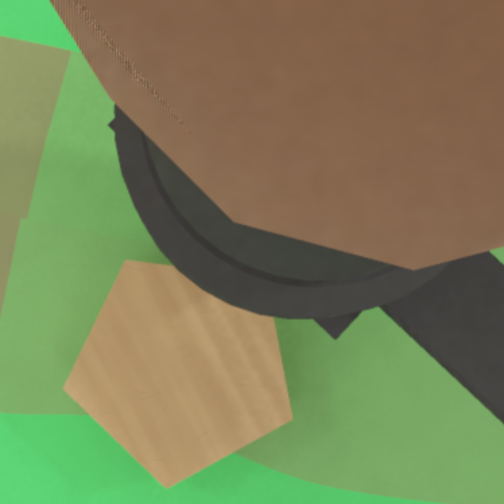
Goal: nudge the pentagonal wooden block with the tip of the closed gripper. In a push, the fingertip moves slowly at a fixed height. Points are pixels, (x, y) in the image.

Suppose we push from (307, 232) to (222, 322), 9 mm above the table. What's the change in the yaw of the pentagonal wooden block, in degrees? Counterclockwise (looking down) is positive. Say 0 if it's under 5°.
0
